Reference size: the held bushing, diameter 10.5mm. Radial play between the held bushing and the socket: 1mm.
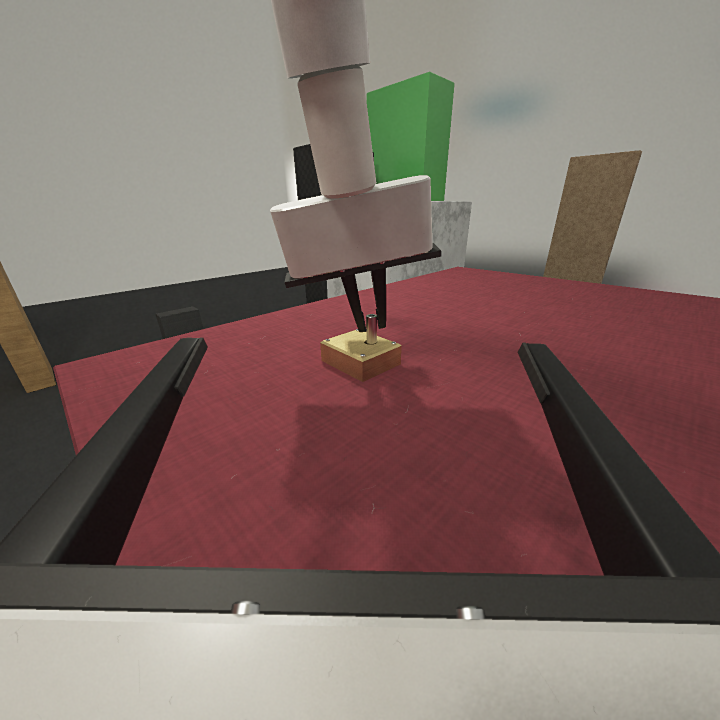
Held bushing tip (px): (371, 341)
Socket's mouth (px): (370, 342)
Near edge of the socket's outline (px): (370, 344)
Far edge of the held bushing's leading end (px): (371, 339)
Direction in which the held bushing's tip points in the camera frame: [0.01, 0.90, 0.43]
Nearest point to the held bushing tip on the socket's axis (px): (370, 341)
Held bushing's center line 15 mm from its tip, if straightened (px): (371, 327)
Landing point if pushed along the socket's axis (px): (371, 342)
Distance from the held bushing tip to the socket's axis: 1 mm
